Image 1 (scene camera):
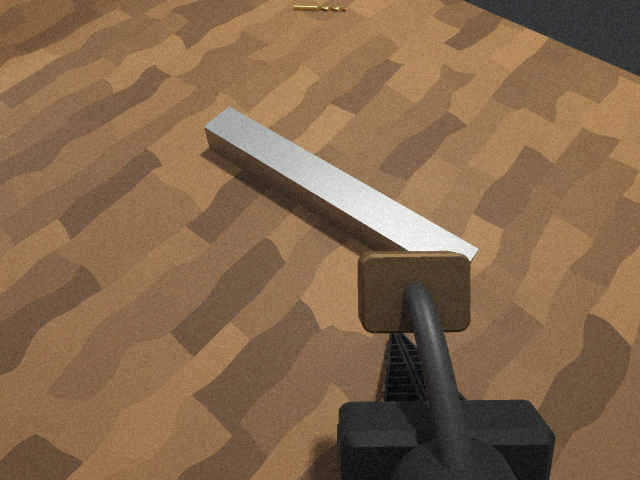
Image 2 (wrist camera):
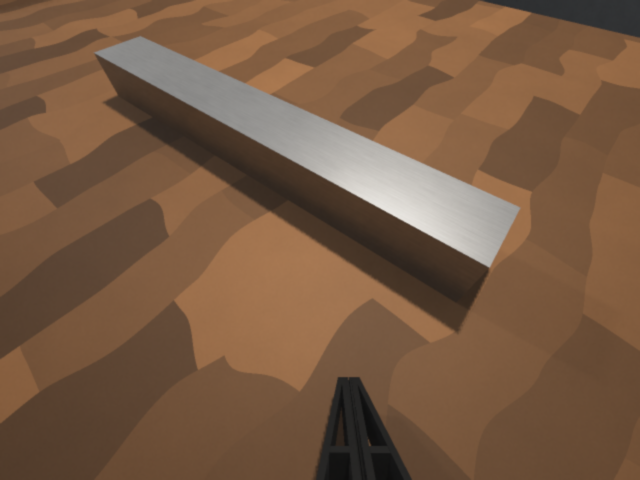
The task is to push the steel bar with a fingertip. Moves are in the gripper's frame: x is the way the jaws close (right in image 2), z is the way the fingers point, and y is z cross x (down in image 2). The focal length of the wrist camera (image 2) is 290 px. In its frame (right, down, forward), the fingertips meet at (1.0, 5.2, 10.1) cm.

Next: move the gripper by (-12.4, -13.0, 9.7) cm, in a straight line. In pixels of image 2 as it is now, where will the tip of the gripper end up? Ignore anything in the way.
(123, 71)

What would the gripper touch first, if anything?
Nothing

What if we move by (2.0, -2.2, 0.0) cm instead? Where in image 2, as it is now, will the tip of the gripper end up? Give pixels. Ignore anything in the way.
(409, 332)

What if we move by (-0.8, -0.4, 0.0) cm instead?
(325, 377)
